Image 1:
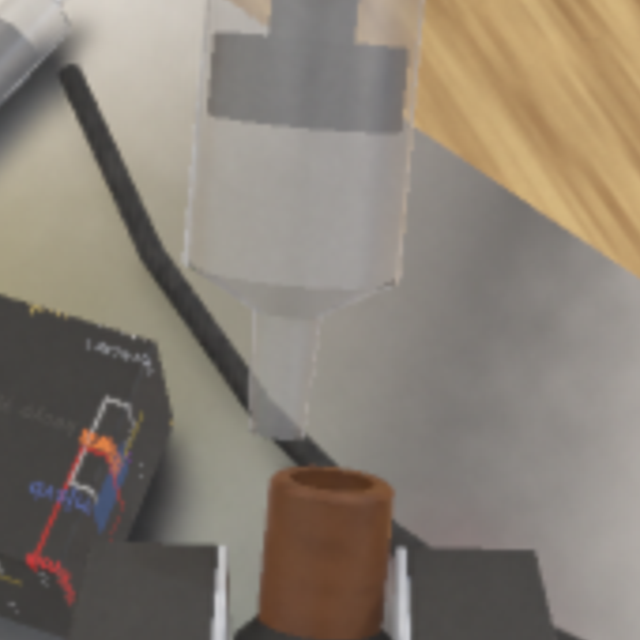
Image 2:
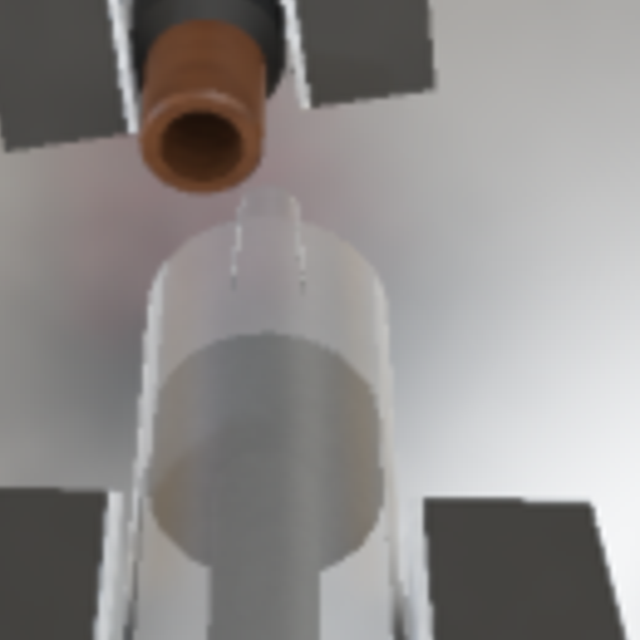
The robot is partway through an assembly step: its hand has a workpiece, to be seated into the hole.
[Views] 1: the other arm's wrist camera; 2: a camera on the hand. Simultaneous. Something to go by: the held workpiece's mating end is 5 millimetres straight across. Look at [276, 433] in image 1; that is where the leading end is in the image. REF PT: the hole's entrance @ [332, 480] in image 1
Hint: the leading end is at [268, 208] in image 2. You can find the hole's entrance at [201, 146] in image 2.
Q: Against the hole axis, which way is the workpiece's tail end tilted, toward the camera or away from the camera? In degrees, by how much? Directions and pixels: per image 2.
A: 0°

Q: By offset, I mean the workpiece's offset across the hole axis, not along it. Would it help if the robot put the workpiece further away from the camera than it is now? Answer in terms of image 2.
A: No

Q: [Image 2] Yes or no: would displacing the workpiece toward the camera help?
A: Yes

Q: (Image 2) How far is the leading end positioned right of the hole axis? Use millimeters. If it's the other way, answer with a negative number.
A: 5

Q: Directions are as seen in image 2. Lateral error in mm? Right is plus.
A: 5 mm

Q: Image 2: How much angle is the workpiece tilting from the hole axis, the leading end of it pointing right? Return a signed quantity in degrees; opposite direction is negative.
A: 0
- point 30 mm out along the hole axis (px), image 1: [370, 52]
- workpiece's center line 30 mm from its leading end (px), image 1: [313, 18]
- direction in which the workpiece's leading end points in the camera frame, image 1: [-0.09, 1.00, 0.01]
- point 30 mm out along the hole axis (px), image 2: [186, 435]
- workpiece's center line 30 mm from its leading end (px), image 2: [265, 509]
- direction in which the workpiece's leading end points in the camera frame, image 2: [0.05, -0.45, 0.89]
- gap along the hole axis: 2 mm
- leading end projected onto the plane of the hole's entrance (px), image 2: [268, 191]
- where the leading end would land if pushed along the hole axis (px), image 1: [274, 460]
